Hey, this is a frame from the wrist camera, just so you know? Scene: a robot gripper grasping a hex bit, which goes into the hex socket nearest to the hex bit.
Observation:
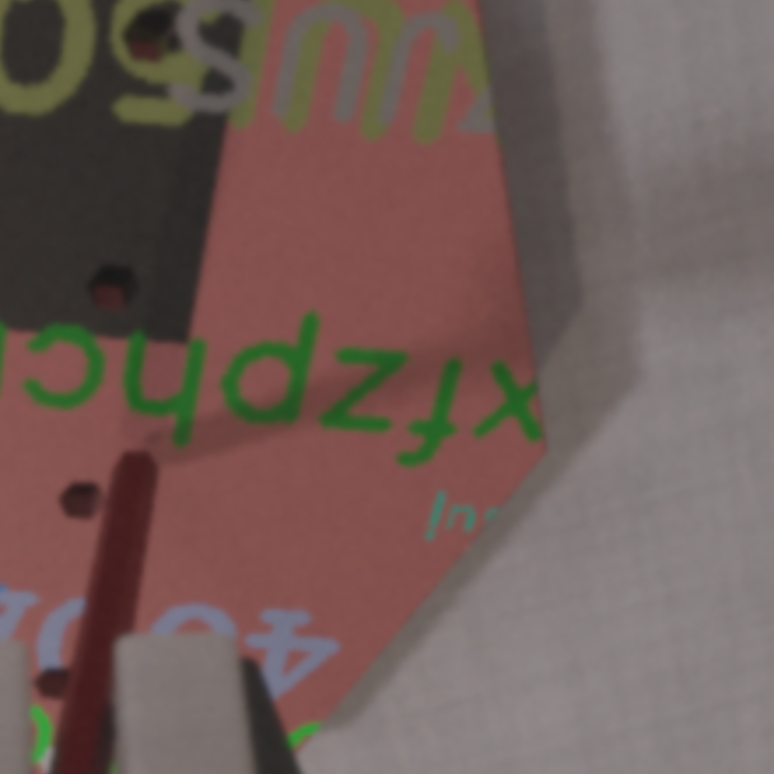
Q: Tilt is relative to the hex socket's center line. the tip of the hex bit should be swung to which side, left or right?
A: left

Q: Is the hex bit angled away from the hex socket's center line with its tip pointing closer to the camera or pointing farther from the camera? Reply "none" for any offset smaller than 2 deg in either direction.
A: Farther

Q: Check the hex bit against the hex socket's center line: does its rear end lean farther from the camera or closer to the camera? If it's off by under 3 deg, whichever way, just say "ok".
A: Closer

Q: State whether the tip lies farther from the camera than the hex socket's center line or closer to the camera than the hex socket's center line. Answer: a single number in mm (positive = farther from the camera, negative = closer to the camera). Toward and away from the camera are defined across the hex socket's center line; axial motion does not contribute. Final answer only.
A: -3.8
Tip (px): [136, 467]
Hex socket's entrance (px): [82, 500]
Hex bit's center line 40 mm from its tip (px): [86, 733]
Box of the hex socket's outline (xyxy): [58, 481, 106, 519]
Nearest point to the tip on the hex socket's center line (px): [83, 514]
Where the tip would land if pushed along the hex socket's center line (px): [134, 454]
